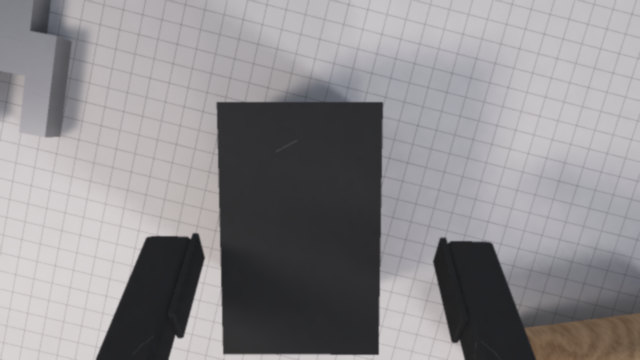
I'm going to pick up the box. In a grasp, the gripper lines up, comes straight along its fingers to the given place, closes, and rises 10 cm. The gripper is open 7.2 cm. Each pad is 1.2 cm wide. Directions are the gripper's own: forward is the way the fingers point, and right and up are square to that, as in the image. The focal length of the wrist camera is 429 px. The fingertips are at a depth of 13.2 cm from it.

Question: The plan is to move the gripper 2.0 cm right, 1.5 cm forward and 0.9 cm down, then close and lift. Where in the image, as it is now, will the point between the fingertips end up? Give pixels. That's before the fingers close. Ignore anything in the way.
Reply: (378, 231)

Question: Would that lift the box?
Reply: No.

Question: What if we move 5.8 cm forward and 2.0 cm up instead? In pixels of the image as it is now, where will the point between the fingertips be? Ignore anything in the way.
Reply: (321, 93)

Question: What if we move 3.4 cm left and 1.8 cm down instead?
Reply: (215, 280)

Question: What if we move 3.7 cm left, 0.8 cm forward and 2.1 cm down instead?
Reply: (214, 265)

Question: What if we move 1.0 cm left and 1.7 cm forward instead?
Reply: (289, 208)

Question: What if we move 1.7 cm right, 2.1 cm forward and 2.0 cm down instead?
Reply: (364, 238)

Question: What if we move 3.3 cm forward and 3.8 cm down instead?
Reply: (319, 245)
